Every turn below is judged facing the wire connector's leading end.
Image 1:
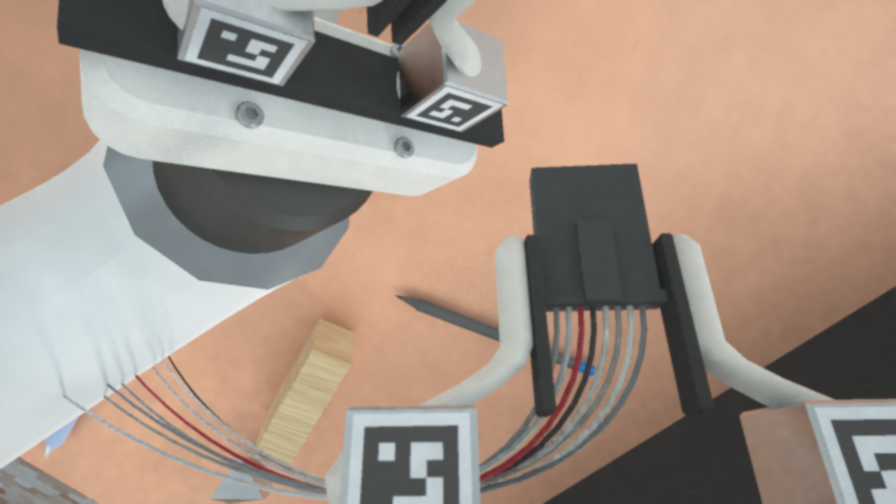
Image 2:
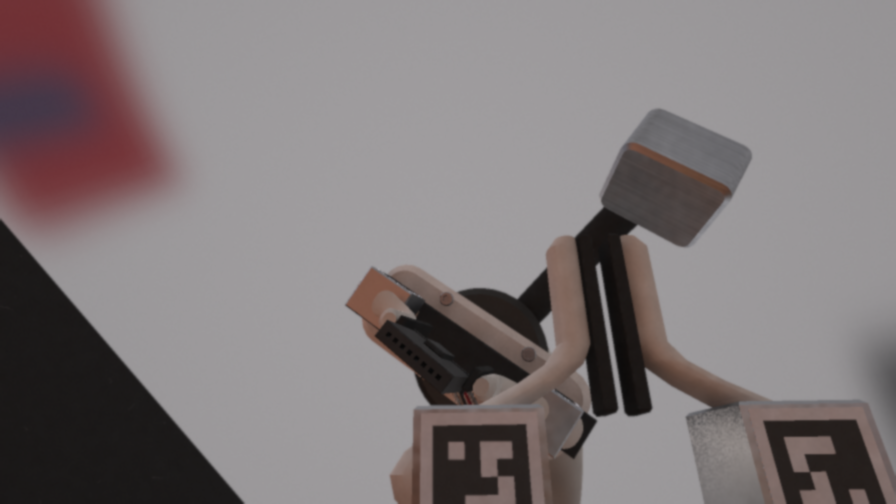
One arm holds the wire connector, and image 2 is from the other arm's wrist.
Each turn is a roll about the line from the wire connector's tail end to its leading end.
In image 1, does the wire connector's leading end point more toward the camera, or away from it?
Away
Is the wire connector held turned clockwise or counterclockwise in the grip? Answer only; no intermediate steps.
Clockwise
